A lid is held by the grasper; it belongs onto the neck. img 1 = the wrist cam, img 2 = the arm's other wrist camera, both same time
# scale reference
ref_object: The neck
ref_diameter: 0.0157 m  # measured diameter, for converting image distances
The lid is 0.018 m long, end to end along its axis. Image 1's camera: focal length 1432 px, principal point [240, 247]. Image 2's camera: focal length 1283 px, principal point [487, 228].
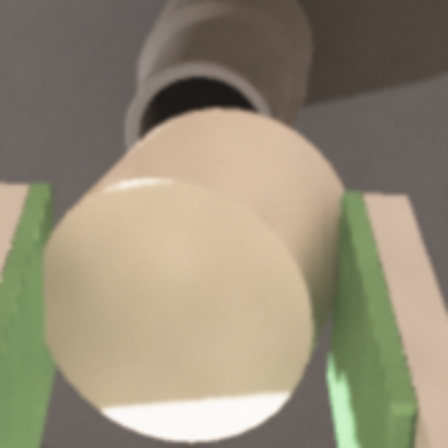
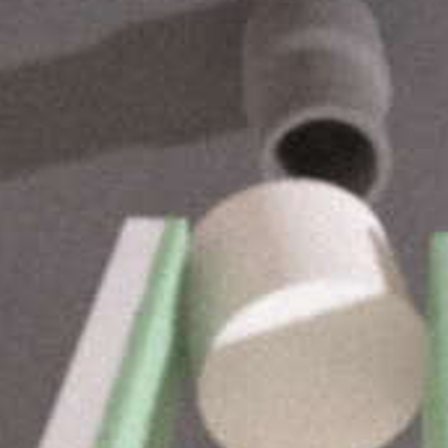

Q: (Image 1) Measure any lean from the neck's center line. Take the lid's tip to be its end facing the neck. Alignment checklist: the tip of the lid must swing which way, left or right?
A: left
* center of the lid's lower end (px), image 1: [231, 227]
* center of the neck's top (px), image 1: [201, 136]
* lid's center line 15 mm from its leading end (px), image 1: [183, 296]
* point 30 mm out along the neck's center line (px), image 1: [159, 251]
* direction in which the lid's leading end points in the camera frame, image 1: [0.24, -0.37, 0.90]
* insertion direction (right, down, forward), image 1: [0.09, -0.39, 0.92]
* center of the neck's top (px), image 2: [324, 166]
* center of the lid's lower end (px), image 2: [283, 271]
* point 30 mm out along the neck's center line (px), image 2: [339, 310]
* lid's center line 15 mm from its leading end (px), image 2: [312, 358]
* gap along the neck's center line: 23 mm
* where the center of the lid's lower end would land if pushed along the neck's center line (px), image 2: [279, 164]
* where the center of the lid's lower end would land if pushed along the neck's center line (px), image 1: [252, 142]
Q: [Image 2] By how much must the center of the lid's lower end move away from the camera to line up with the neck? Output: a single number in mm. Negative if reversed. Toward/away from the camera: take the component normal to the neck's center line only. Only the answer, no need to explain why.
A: 1
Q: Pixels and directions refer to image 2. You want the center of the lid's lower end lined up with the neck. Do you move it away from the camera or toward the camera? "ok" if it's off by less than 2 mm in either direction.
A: ok
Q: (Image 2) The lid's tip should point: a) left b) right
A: b
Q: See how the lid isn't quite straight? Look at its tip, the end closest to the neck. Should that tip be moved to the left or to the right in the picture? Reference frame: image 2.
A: Right
